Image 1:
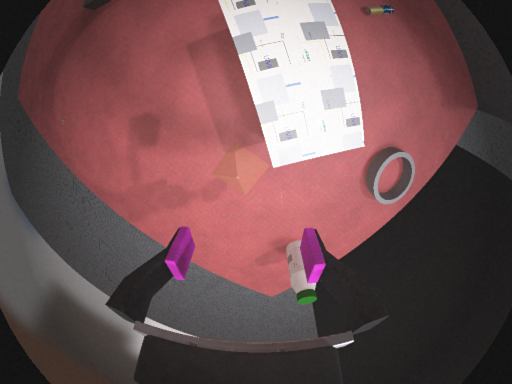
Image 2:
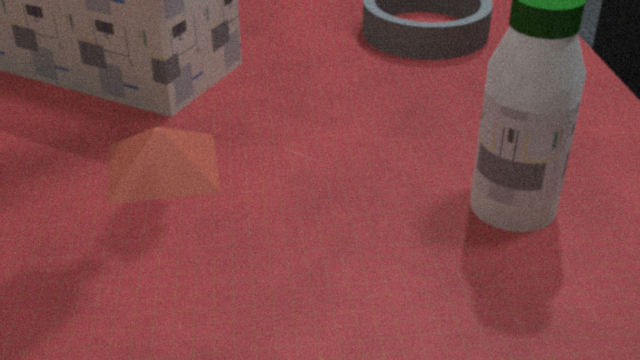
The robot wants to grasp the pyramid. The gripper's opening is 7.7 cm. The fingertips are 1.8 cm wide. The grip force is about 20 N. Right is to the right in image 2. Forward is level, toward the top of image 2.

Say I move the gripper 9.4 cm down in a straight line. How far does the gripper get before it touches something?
All the way
